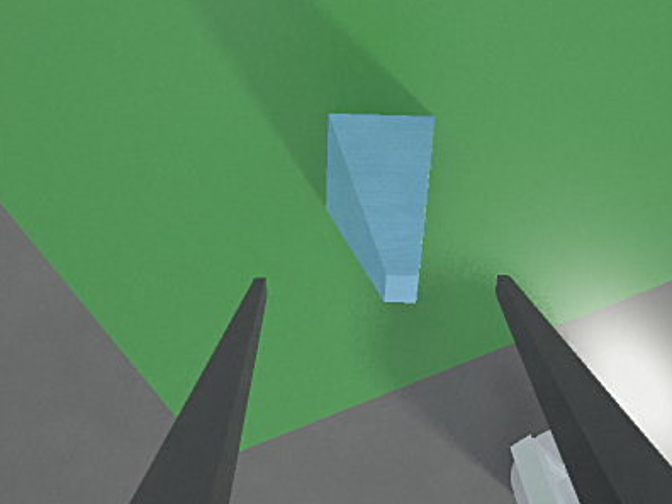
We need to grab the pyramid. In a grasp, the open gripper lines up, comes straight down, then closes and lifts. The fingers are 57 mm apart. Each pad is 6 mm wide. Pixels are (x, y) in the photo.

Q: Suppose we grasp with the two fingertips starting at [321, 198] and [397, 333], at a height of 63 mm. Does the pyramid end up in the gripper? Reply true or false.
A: false
